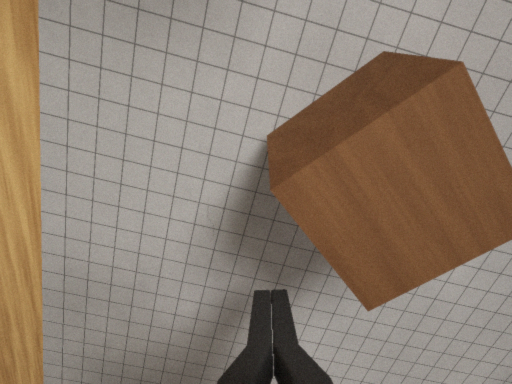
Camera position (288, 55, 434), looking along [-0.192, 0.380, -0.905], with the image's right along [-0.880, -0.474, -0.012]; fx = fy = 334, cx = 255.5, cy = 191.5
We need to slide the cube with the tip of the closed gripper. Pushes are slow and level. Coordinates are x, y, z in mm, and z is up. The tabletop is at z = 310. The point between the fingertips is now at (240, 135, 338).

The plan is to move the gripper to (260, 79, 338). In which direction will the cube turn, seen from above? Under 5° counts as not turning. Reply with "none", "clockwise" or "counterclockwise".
clockwise
